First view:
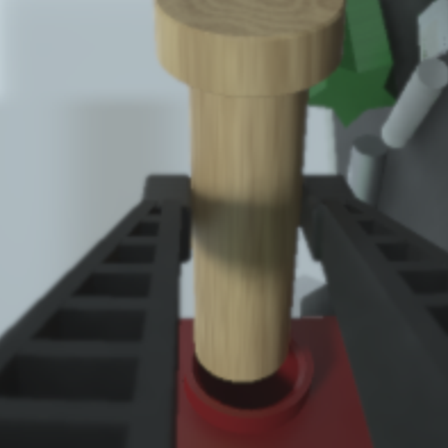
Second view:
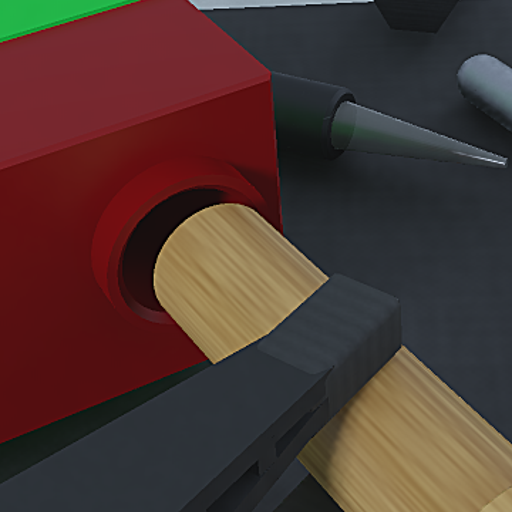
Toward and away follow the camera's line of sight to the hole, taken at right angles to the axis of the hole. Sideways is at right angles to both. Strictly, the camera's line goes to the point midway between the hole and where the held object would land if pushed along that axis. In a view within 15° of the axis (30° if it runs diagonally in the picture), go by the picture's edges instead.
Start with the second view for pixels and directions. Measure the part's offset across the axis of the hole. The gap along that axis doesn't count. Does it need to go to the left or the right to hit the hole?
left
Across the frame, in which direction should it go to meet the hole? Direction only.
left
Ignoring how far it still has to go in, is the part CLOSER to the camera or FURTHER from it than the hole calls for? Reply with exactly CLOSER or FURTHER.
CLOSER
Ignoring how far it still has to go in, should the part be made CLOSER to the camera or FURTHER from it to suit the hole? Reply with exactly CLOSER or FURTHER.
FURTHER
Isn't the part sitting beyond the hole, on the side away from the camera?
No
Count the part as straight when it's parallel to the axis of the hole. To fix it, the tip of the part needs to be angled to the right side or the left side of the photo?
It needs to be angled to the right side.
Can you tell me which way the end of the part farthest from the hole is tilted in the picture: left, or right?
Right
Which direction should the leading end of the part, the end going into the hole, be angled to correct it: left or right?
right
